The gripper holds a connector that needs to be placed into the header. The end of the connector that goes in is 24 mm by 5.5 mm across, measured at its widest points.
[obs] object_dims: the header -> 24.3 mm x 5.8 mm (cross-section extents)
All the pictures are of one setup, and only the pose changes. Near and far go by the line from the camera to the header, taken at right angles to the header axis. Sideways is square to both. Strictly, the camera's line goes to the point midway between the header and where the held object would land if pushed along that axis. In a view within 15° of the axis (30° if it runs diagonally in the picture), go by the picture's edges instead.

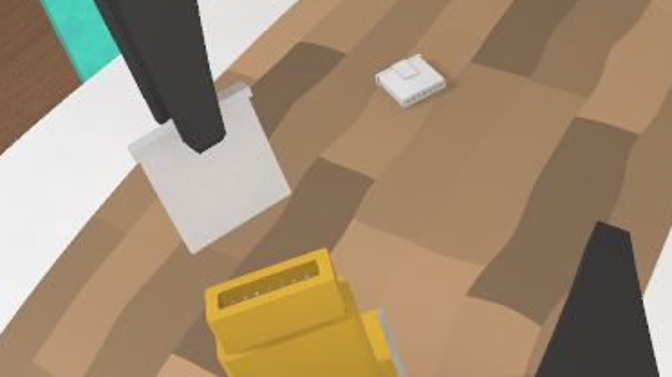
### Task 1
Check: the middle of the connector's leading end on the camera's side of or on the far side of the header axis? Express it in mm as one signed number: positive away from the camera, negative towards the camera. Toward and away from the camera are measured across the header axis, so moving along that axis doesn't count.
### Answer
-2.4
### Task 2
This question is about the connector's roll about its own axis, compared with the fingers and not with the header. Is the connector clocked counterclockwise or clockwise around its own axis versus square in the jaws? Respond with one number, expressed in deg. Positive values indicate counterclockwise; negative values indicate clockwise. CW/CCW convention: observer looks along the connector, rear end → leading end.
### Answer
-8
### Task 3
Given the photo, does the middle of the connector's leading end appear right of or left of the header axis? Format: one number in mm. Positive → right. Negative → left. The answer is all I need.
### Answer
+0.1

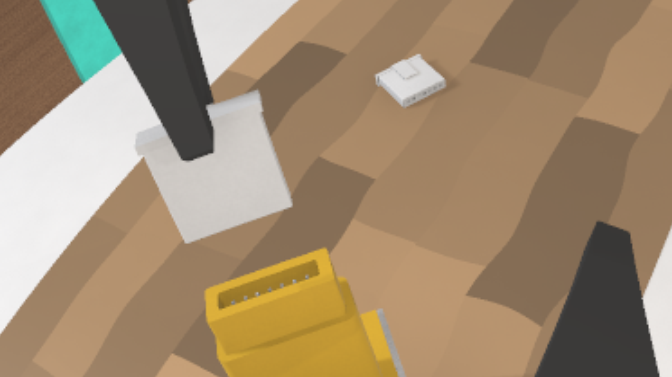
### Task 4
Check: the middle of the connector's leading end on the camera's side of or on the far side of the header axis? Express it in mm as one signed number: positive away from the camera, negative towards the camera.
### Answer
0.0
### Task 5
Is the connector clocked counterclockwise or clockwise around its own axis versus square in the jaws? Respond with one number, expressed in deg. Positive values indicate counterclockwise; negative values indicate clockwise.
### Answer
0
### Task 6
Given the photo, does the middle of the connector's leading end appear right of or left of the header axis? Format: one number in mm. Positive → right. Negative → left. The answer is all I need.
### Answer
0.0

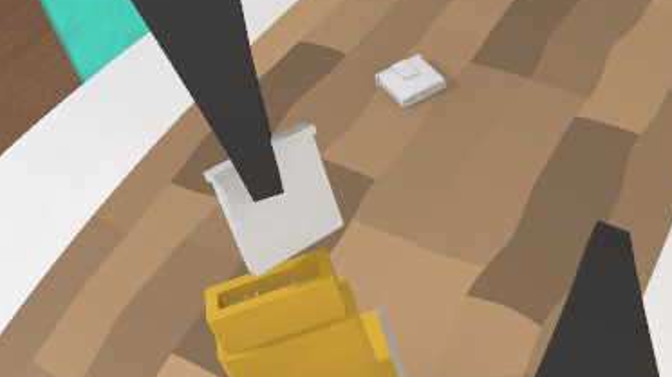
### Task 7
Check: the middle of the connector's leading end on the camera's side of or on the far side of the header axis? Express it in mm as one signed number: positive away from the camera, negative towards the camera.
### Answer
+3.2
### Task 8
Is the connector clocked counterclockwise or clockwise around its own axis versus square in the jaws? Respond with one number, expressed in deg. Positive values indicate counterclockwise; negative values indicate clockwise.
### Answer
+28
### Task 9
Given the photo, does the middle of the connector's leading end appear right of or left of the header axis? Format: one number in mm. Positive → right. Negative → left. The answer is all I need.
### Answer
+9.5

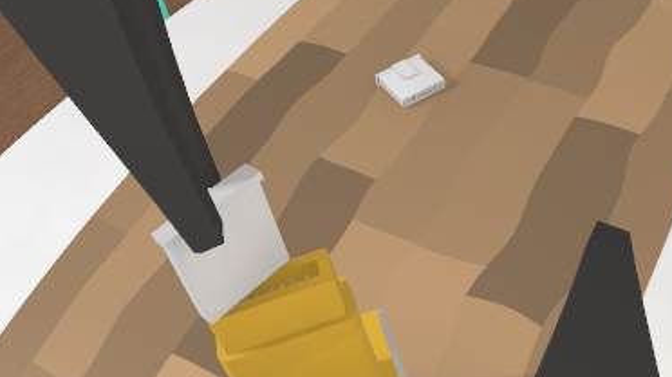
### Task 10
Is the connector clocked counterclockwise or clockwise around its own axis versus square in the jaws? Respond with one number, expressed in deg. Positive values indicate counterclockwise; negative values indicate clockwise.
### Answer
+32
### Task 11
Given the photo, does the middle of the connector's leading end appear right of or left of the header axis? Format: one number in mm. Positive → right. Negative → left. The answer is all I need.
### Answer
-4.7

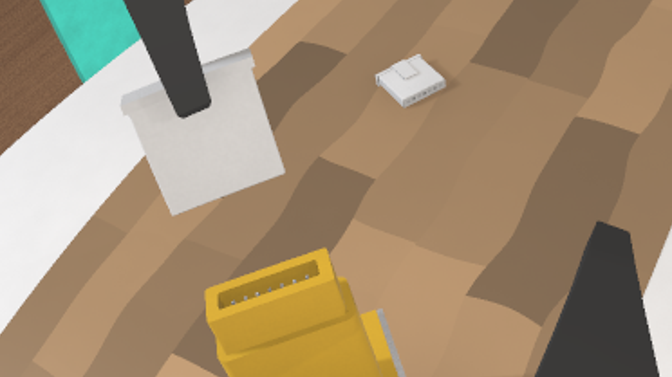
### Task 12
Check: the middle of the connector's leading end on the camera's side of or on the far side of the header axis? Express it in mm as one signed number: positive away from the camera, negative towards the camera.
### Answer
-3.6
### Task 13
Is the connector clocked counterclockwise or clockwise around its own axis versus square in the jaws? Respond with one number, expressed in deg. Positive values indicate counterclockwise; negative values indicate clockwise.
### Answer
-6
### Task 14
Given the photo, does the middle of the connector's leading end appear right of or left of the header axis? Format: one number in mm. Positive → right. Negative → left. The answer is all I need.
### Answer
+0.4

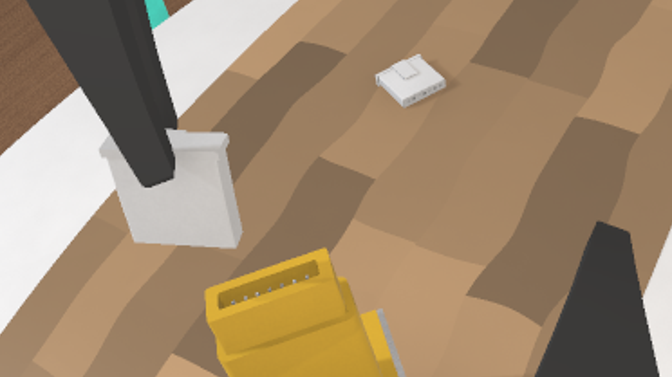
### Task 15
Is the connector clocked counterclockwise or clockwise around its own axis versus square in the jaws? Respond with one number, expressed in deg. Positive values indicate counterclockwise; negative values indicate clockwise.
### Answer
-21
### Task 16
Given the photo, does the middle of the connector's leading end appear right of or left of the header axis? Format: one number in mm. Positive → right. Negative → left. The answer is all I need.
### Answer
-11.4
